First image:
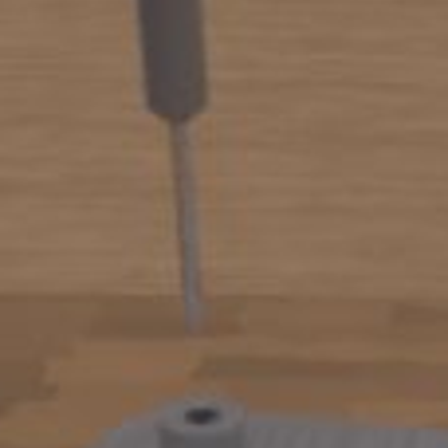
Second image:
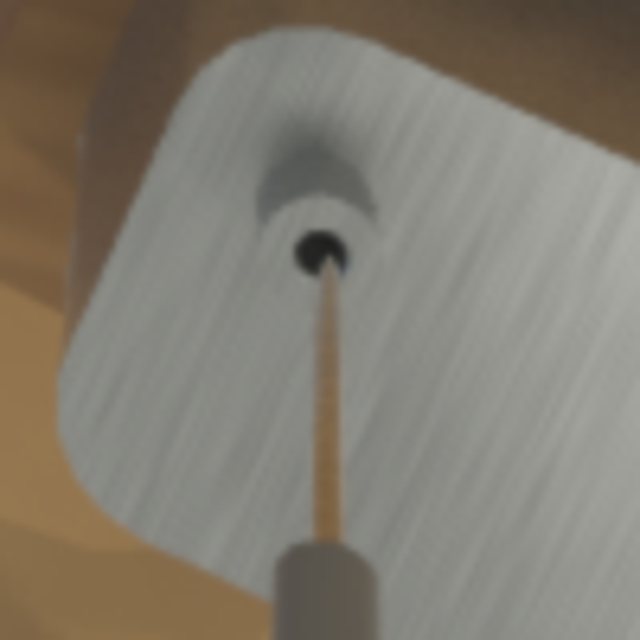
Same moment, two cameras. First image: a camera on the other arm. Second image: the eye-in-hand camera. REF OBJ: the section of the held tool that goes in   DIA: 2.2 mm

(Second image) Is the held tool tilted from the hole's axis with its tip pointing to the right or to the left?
right

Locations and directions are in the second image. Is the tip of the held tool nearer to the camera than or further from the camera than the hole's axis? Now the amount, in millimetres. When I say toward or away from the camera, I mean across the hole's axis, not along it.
4 mm nearer

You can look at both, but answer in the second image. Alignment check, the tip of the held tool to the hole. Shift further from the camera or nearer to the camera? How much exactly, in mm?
4 mm further

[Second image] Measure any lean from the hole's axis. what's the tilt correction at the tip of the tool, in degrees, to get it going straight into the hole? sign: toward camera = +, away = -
-8.5°

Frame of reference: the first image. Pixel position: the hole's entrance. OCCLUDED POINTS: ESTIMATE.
(201, 415)

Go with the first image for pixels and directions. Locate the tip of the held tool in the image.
(195, 335)

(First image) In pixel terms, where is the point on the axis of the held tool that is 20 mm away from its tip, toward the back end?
(183, 182)

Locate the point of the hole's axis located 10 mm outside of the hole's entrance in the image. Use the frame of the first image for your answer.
(200, 334)

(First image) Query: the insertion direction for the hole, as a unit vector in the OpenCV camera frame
[-0.01, 0.94, 0.34]

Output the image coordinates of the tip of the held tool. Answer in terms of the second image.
(329, 256)

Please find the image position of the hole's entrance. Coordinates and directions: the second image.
(321, 256)

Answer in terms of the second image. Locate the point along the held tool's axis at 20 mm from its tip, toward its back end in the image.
(327, 462)

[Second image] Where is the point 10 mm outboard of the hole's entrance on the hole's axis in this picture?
(330, 329)

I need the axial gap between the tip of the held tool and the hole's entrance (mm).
8

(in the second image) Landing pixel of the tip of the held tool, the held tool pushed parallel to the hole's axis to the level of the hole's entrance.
(322, 201)

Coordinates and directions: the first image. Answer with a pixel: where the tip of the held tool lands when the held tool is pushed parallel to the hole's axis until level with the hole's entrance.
(196, 398)
